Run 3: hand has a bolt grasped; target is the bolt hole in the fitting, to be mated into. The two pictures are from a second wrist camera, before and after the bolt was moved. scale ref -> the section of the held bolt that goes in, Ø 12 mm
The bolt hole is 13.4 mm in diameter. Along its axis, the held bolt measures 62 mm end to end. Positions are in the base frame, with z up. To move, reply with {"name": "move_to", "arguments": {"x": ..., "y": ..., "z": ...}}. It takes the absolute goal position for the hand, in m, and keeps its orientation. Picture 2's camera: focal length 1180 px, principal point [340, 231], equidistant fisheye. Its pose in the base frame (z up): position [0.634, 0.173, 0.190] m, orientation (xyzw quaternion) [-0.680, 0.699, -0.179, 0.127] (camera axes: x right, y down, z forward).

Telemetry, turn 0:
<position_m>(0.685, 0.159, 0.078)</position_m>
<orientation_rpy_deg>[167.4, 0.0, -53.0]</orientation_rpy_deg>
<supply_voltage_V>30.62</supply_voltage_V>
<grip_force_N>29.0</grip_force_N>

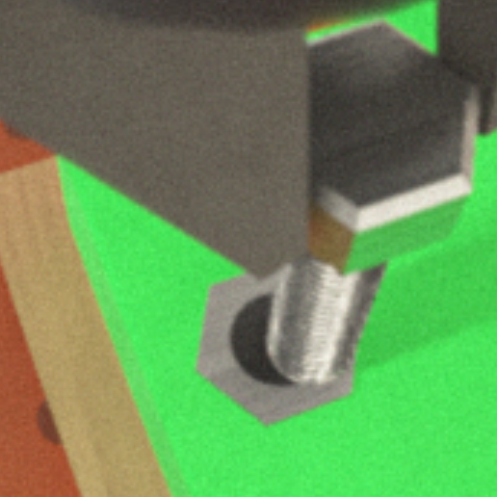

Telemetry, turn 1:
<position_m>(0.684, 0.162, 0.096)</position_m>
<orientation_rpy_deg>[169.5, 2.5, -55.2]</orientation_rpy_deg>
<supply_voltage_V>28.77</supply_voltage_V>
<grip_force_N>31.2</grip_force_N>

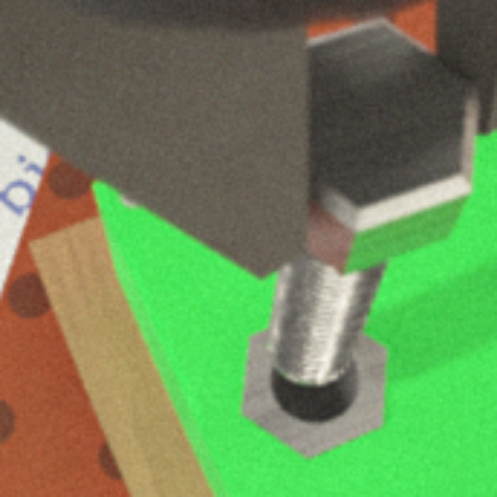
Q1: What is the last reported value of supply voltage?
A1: 28.77 V
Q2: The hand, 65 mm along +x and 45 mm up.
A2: {"name": "move_to", "arguments": {"x": 0.749, "y": 0.162, "z": 0.141}}
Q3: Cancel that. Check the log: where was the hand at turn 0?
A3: (0.685, 0.159, 0.078)
